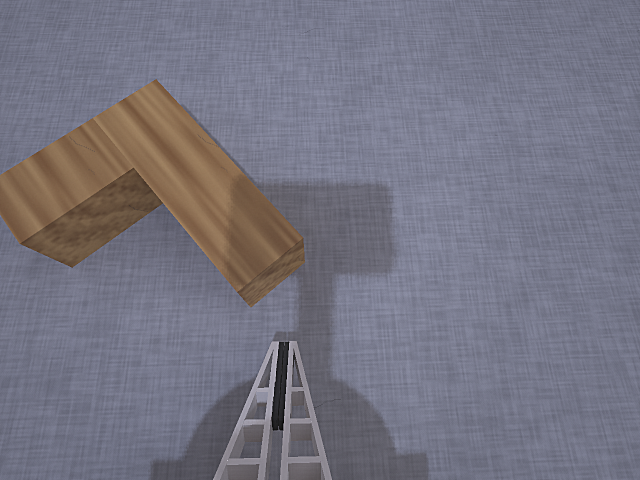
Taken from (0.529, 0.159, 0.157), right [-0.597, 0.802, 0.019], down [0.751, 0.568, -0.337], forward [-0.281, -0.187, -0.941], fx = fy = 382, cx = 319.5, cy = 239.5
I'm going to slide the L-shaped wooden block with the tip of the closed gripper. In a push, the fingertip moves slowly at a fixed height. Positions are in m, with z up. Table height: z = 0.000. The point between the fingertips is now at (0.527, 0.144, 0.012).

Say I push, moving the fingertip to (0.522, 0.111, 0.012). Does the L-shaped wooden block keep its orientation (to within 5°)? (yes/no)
yes

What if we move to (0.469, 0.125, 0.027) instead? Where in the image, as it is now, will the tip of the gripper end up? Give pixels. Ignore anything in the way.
(337, 186)
